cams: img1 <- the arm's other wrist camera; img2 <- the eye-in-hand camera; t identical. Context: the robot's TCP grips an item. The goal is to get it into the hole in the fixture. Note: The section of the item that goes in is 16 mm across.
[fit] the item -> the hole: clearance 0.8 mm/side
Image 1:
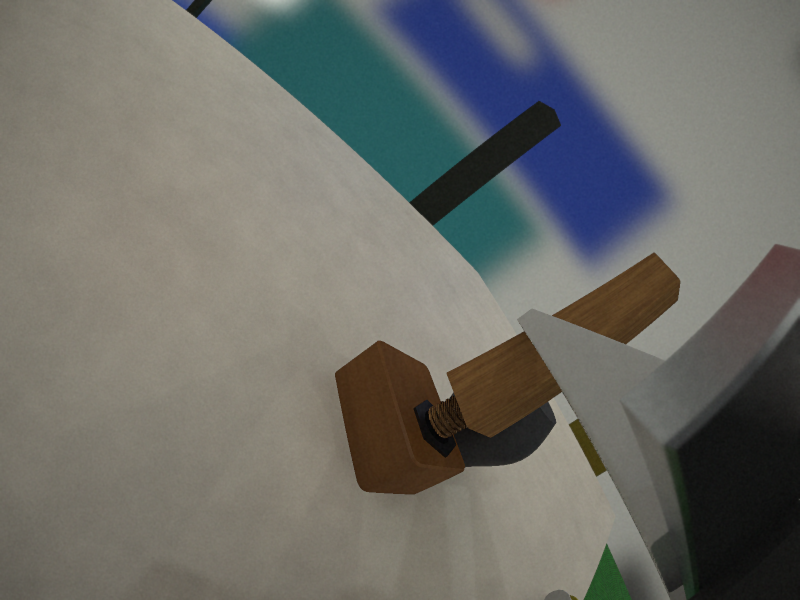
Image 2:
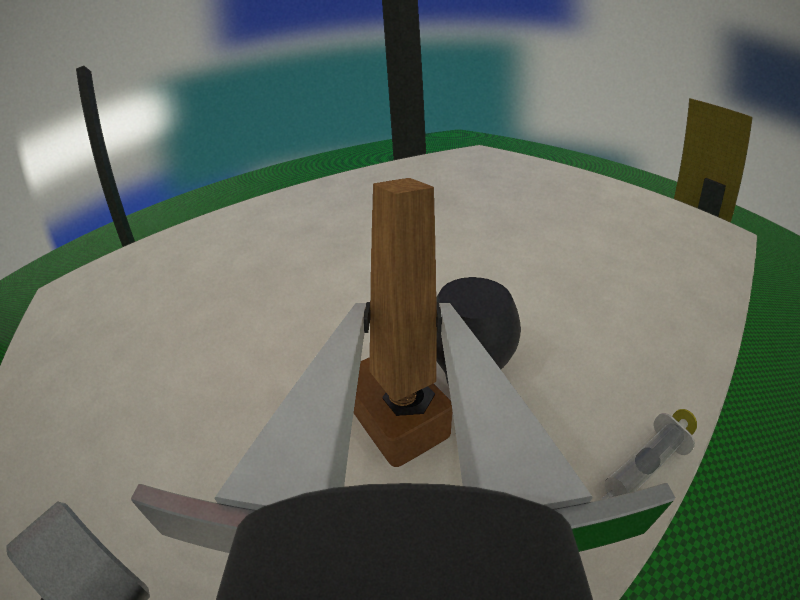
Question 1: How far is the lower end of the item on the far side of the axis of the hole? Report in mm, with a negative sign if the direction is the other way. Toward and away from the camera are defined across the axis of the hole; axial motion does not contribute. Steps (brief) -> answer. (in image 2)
Image 2: tip at (402, 395), hole at (408, 395)
Image 1: tip at (437, 423), hole at (436, 426)
Let g be the gap along the axis, d the offset away from image 2's camera, and s the offset to the right in image 2
s ≈ -3.5 mm
In image 2 it looks 0.0 mm out along the axis: 0.65 g + 0.76 d + 0.01 s = 0.0
In image 1 it looks 1.1 mm out along the axis: 0.91 g + 0.33 d + 0.24 s = 1.1
Solving: g = 3.1 mm, d = -2.6 mm
Final answer: -2.6
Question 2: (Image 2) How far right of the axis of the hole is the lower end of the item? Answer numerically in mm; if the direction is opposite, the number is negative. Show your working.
Tip at (402, 395), hole at (408, 395)
Gap along the axis ≈ 3.1 mm
Pushed straight in, it lands at (402, 399)
Its miss has a component of 6.1 px left
Scale that way ≈ 1.76 px/mm
Offset = 6.1 / 1.76 = 3.5 mm
Final answer: -3.5
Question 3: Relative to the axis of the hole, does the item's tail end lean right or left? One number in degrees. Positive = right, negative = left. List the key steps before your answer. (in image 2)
Tip at (402, 395)
50 mm back along its center line: (402, 325)
If it were straight, that would be at (396, 326)
The difference has a component of 6.4 px right
At about 2.13 px/mm, that's 6.4 / 2.13 = 3.0 mm
Its tail end leans asin(3.0 / 50) = 3° that way, so its tip points left
Final answer: 3
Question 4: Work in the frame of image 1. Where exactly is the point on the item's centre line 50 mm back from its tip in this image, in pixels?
(538, 366)
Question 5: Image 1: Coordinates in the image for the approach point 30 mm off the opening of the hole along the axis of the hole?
(492, 393)
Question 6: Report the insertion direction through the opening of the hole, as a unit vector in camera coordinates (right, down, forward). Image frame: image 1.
[-0.75, 0.58, 0.30]
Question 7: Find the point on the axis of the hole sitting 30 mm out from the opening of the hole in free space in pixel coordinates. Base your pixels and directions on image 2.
(406, 357)
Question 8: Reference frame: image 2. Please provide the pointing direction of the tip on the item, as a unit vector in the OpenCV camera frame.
[0.00, 0.83, 0.55]
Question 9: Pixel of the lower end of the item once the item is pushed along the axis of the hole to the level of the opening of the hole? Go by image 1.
(432, 426)
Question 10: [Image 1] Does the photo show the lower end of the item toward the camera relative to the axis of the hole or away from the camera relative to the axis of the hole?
toward
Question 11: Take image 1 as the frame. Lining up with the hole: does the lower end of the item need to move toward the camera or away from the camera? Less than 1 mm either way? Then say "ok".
away
